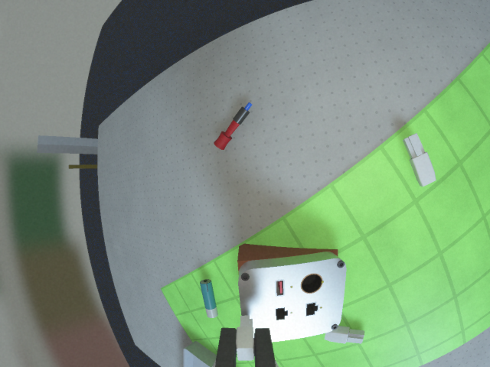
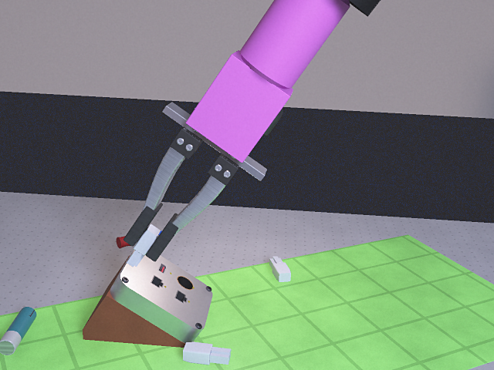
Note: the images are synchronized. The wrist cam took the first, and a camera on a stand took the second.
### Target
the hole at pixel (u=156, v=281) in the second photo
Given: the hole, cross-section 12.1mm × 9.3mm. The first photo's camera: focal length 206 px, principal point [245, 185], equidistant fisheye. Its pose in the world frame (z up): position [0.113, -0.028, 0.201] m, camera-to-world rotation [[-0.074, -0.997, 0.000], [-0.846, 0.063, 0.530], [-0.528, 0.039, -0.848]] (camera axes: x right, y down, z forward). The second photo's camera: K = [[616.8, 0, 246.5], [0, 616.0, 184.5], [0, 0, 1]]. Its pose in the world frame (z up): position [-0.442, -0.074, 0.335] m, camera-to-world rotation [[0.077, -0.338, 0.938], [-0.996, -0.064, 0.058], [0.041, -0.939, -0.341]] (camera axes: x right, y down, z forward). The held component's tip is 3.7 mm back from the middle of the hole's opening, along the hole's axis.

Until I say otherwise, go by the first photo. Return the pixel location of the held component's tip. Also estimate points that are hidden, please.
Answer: [245, 321]
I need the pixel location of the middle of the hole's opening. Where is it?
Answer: [280, 314]
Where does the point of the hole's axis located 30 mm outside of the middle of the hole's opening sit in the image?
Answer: [287, 338]
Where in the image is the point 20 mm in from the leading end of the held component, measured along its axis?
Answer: [245, 338]
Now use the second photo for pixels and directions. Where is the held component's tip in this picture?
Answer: [131, 262]
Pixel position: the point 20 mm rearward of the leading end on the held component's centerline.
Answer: [143, 244]
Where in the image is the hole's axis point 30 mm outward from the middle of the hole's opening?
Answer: [175, 255]
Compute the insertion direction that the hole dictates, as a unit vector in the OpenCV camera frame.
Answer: [-0.56, 0.76, 0.32]
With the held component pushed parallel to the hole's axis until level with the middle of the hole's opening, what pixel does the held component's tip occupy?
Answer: [129, 265]
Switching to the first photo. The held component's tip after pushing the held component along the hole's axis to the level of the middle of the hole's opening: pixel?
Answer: [245, 318]
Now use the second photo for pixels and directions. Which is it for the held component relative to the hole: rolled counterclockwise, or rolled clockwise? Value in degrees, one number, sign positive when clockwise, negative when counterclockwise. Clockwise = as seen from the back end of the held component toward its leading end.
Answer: 1
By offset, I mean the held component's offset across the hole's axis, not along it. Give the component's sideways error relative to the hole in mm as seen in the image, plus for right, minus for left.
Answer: -27 mm
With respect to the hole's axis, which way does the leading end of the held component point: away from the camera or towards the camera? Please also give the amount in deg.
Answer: 0 deg
